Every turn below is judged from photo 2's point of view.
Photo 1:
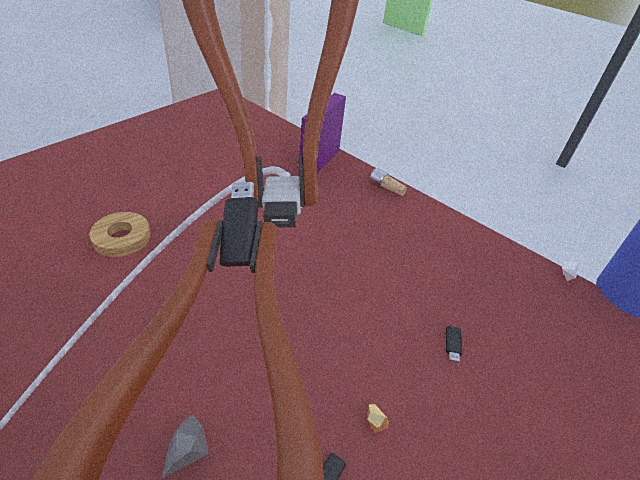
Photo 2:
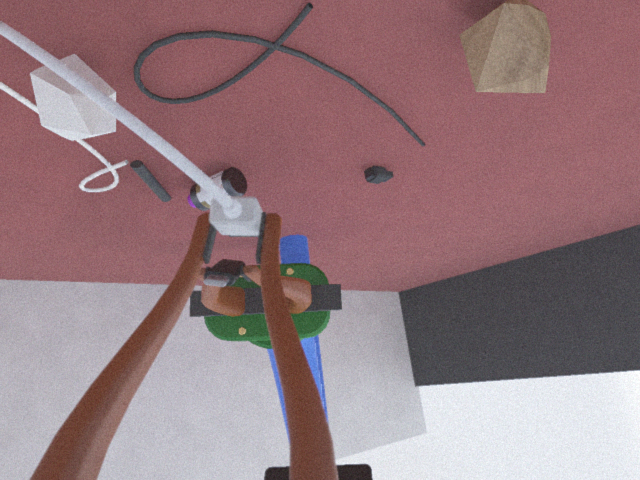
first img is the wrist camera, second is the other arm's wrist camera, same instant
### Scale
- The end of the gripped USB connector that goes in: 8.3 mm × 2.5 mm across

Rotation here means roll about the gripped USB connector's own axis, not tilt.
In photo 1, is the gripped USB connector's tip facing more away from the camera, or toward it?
Away
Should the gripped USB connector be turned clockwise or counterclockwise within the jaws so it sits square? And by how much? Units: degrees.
9° counterclockwise
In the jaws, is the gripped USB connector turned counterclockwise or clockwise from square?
Clockwise
